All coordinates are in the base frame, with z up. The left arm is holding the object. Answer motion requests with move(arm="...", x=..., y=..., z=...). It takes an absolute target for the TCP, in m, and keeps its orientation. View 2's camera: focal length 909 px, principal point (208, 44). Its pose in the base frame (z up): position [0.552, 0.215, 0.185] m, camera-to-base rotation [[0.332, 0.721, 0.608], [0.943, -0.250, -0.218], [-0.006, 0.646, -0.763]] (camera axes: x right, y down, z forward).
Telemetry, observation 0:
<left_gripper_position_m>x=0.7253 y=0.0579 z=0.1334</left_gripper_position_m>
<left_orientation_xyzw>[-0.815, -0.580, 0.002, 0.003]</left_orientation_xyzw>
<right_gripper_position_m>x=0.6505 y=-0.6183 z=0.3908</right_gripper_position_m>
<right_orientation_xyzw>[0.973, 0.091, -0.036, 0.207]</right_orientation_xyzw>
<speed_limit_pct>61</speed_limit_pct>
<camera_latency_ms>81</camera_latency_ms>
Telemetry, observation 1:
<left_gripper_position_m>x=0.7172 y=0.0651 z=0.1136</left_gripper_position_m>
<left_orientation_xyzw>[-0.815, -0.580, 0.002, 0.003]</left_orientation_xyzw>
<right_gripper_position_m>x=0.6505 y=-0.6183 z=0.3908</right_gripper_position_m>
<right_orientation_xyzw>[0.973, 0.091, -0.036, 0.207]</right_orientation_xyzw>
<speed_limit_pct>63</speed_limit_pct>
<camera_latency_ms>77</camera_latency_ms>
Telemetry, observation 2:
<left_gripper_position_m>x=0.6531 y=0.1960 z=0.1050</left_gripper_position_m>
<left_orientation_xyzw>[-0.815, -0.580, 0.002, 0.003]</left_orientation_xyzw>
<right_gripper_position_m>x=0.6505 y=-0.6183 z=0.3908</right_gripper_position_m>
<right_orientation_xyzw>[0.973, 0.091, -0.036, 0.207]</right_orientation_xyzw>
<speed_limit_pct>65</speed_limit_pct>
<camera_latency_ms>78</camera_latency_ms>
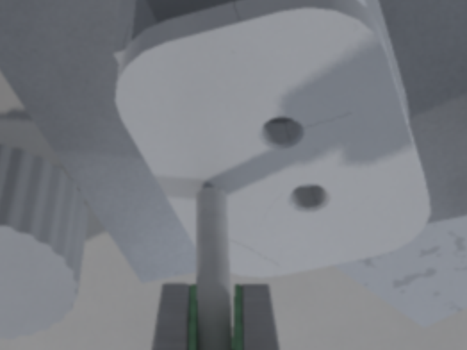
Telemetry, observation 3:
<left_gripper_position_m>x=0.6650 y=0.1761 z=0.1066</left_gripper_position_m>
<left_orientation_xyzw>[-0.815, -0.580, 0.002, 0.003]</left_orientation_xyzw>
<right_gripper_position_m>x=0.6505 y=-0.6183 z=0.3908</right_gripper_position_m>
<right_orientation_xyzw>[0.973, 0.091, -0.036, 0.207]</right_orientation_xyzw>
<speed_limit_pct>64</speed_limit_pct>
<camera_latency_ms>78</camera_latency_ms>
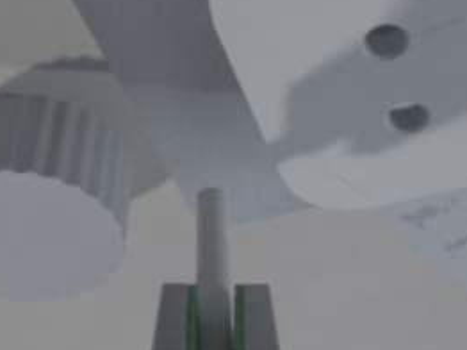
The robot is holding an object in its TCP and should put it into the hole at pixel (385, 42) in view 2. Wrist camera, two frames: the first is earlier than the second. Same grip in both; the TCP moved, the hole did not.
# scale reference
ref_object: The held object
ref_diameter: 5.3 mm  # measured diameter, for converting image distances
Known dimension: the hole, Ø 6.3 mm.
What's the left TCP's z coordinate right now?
0.1066 m
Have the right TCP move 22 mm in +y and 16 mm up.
move(arm="right", x=0.6505, y=-0.5963, z=0.4068)
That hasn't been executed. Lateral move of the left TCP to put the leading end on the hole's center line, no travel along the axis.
move(arm="left", x=0.6435, y=0.2113, z=0.1066)
